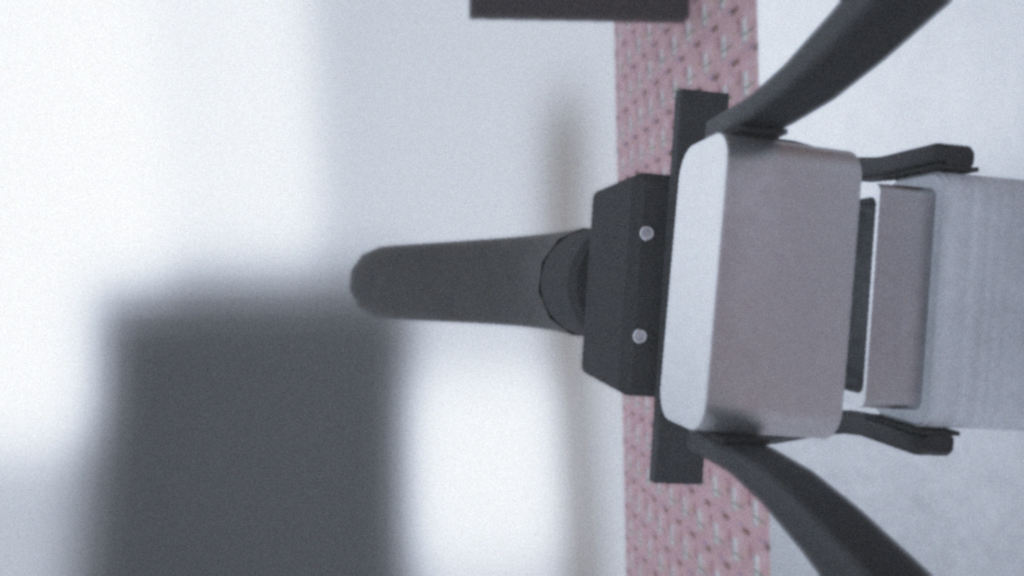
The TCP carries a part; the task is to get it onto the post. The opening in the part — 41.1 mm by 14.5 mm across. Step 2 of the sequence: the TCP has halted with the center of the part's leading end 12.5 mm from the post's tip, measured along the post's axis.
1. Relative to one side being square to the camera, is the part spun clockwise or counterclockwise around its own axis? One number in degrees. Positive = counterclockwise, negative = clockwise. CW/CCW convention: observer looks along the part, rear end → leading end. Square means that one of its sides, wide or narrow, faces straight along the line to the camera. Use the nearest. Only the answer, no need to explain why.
3
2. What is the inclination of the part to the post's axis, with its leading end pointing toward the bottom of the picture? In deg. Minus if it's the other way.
2
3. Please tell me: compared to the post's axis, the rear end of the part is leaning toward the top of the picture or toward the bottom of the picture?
Up
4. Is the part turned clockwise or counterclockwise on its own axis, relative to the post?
Counterclockwise
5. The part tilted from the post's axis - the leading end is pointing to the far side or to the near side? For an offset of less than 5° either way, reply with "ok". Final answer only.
ok
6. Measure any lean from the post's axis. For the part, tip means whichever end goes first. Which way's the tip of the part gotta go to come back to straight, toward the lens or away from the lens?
Toward
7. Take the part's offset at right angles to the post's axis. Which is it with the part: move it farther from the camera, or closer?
Move it farther from the camera, 11.1 mm.
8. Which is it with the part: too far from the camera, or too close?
Too close to the camera, 11.1 mm.
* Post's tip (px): (851, 294)
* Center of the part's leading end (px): (818, 294)
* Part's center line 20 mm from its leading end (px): (703, 282)
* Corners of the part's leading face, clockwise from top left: (799, 166), (865, 145), (840, 444), (777, 423)
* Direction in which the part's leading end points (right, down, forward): [0.98, 0.10, 0.15]
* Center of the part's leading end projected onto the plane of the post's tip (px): (889, 299)
